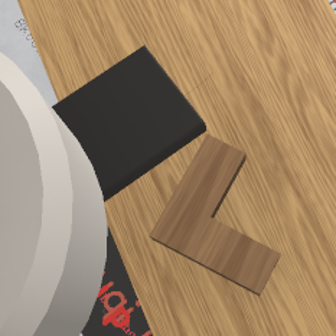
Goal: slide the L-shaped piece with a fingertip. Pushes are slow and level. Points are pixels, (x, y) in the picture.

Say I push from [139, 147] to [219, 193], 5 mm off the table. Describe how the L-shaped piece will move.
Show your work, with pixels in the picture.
In the picture, it goes mostly right.
The center of mass is at [213, 220].
The push's line passes above the center of mass.
Pushing right, above the center of mass, turns it clockwise.
Answer: It slides, and turns clockwise by about 30° (seen from above).
